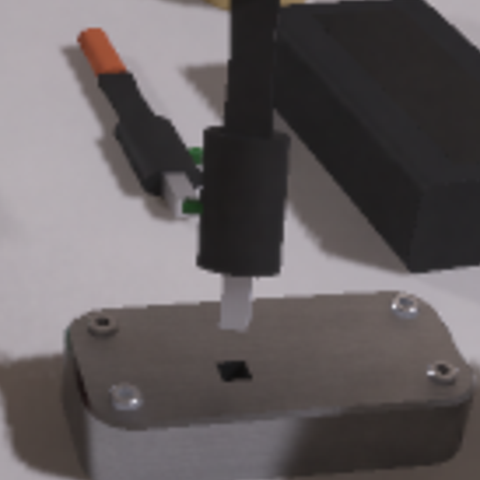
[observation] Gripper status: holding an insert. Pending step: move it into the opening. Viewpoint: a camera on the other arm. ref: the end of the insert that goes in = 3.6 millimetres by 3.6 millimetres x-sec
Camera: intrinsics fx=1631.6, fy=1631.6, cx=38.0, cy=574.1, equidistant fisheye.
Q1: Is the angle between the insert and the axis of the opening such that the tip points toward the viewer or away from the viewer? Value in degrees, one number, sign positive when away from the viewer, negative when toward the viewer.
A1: -13
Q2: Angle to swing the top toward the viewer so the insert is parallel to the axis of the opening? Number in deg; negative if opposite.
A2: +13
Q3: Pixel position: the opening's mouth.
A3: [233, 370]
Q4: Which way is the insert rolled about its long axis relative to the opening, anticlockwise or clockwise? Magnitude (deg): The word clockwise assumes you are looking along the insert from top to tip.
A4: Can't tell exactly from this view: somewhere between 28° clockwise and 22° anticlockwise. I'd look again from closer, or from another side.
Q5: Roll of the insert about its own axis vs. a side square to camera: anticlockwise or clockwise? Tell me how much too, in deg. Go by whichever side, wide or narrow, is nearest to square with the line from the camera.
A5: Hard to tell from this view: probably between 48° clockwise and 2° anticlockwise. I'd look again from closer, or from another side.
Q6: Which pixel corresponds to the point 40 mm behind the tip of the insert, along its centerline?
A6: [253, 31]
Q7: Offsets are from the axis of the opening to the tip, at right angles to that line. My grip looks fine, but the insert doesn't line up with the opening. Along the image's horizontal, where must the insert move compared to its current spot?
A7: To the right of it.
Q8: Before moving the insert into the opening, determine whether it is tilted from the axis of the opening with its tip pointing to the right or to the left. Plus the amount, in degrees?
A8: Right, 3°
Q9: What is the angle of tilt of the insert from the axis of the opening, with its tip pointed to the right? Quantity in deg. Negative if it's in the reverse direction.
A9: +3
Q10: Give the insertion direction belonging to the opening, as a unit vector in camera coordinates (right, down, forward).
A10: [-0.03, 0.70, 0.71]
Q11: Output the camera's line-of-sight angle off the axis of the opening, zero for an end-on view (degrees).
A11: 52°
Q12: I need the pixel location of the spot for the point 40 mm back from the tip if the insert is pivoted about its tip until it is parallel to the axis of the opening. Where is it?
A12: [268, 57]
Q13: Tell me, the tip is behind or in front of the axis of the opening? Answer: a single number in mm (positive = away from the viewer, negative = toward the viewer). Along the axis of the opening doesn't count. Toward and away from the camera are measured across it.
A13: -0.8
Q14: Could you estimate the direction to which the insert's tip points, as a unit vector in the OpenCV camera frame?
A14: [-0.01, 0.84, 0.54]
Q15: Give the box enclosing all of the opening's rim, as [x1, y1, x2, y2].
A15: [215, 360, 252, 381]
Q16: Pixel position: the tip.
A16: [234, 324]
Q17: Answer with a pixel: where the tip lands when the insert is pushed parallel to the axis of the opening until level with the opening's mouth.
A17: [228, 373]
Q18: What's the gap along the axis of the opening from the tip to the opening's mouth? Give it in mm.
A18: 8.4 mm
